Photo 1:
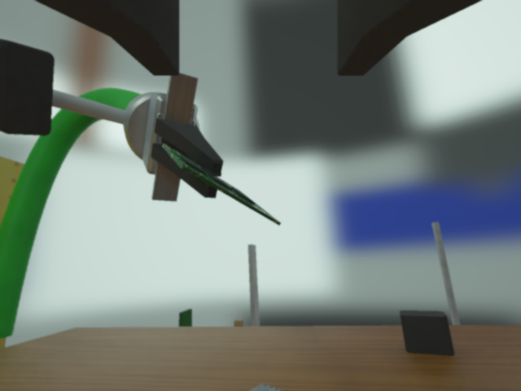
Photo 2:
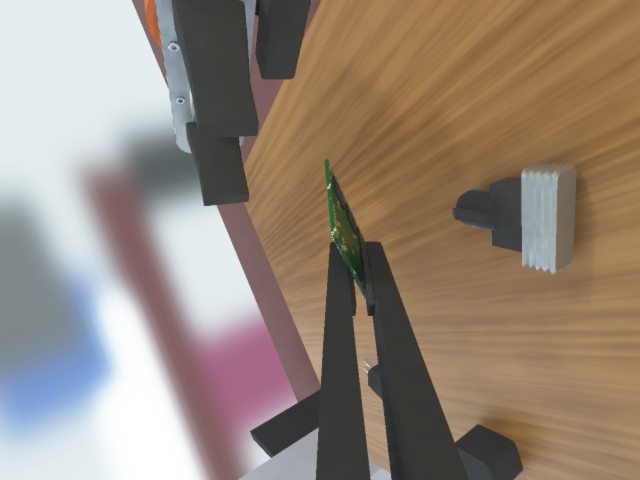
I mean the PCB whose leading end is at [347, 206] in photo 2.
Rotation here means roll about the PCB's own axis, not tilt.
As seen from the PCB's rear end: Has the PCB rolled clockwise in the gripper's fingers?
No
